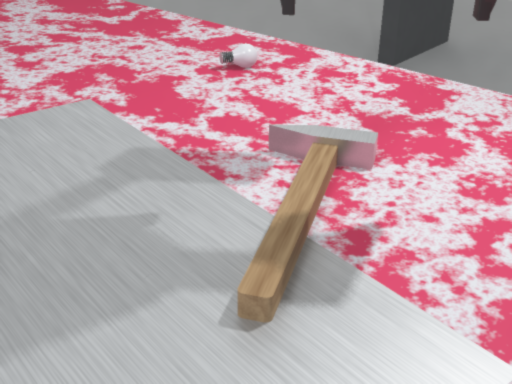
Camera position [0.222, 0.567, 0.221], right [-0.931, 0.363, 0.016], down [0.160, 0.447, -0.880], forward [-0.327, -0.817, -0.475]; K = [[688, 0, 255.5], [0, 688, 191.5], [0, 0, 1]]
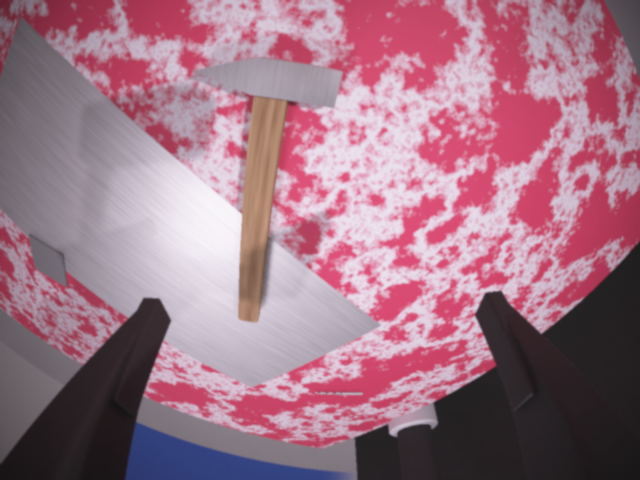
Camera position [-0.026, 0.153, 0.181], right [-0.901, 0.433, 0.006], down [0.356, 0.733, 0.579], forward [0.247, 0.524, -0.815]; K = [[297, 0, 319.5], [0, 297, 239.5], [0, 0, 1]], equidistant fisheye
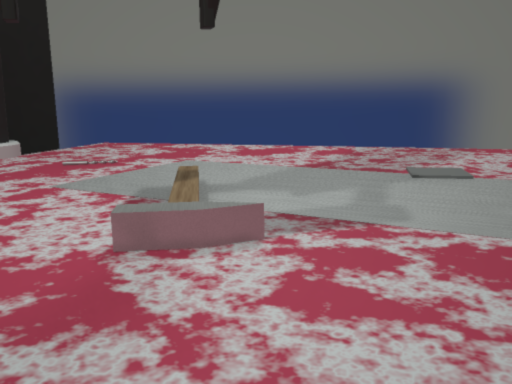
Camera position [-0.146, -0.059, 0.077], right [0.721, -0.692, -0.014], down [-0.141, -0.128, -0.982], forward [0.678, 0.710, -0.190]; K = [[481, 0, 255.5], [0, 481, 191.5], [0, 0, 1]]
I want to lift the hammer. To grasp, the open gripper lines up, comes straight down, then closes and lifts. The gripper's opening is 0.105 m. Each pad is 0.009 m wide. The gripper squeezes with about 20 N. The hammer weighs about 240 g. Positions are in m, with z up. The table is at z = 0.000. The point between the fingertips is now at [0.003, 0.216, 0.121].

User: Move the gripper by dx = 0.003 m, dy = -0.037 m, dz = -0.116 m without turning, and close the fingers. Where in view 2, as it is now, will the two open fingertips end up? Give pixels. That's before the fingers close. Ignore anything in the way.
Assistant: [204, 127] and [376, 119]

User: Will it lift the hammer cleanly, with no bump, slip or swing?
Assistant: Yes.
